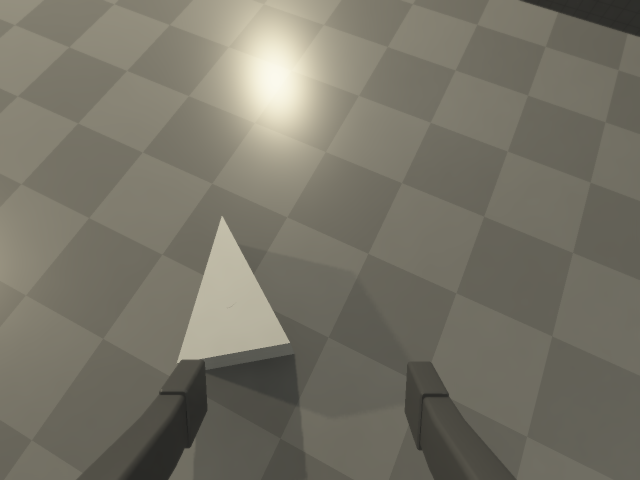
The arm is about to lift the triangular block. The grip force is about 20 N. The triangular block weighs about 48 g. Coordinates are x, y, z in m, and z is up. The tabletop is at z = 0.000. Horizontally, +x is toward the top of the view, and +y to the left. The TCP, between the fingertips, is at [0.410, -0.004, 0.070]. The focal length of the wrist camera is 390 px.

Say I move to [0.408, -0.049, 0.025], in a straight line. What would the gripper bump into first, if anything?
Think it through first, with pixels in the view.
Path of the gripper's tip: [306, 386] to [415, 397]
Height above the table: 0.070 m to 0.025 m
Nothing is in the way.
Answer: Nothing
